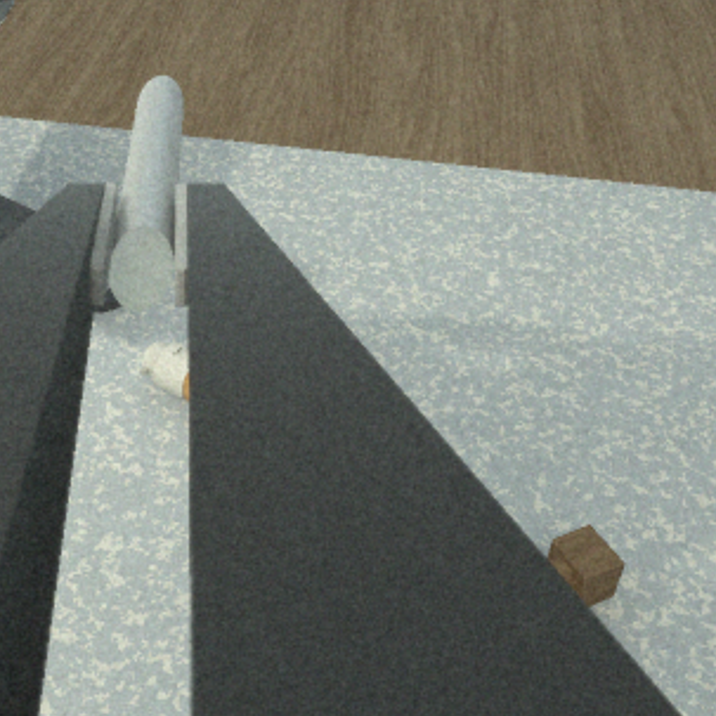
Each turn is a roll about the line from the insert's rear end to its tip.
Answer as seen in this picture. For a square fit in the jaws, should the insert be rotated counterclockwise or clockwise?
Counterclockwise
